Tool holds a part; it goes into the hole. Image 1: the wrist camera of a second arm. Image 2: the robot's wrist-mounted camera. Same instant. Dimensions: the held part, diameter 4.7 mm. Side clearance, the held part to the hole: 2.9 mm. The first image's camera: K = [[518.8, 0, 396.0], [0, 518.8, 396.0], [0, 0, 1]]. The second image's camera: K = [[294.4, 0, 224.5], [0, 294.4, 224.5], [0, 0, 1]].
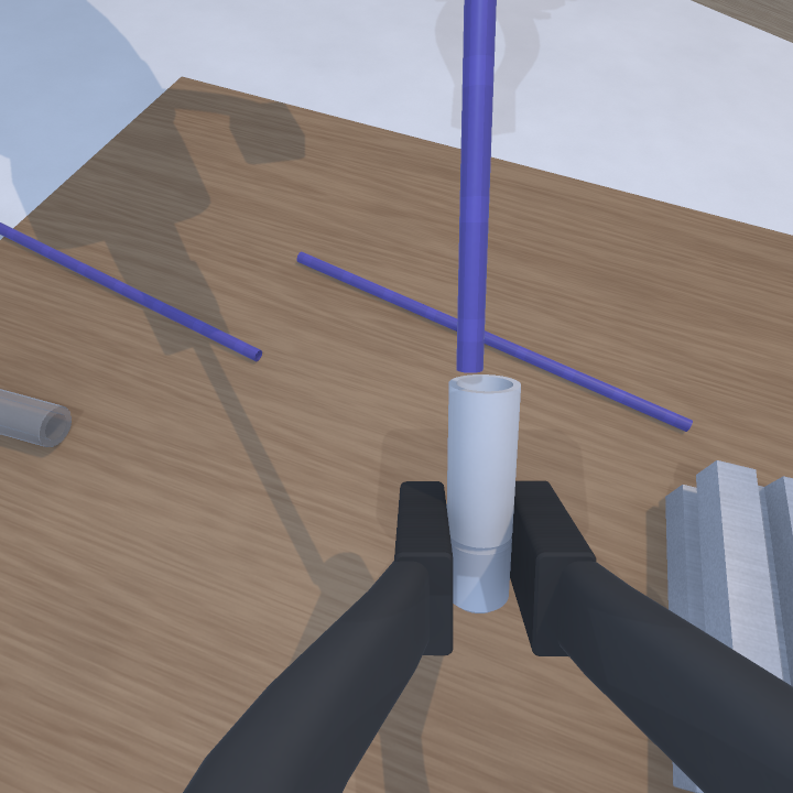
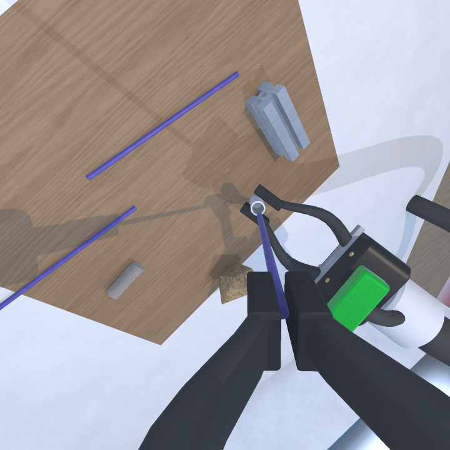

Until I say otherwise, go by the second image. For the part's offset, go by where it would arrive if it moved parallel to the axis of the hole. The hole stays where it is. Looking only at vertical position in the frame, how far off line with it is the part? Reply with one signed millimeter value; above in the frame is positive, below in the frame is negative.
-5 mm

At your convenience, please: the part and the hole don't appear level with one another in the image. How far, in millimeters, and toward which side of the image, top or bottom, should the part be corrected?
Toward the top, 5 mm

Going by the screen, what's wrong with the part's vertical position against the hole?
It's low

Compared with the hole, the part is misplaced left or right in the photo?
Right
